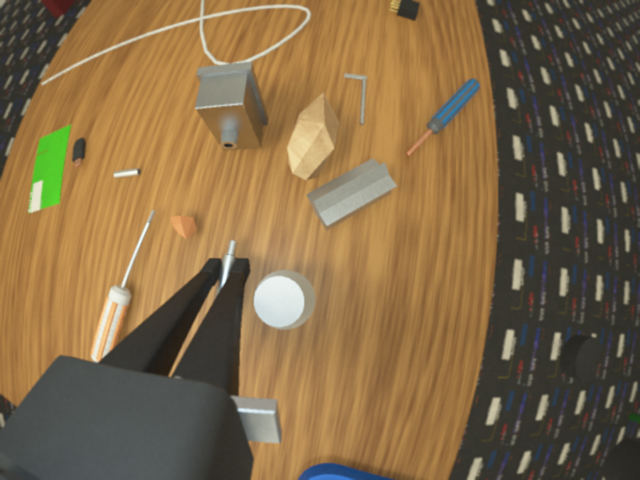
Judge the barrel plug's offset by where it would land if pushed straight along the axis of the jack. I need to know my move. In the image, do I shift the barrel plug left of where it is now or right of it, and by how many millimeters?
Left of it, 8.2 mm
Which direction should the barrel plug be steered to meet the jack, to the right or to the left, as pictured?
It should be steered to the left.
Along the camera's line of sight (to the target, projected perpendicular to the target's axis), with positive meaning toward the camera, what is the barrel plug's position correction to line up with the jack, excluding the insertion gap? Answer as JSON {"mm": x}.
{"mm": 20.0}
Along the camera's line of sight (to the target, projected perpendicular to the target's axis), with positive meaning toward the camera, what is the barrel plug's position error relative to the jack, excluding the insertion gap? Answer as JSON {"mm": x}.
{"mm": -20.0}
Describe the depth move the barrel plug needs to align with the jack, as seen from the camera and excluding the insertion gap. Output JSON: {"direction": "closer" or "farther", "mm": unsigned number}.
{"direction": "closer", "mm": 20.0}
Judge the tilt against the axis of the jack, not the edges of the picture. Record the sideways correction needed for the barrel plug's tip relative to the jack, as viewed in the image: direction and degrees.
Left, 10°
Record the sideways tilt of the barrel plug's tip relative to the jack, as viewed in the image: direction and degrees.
Right, 10°
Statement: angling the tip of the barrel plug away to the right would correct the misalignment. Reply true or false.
false
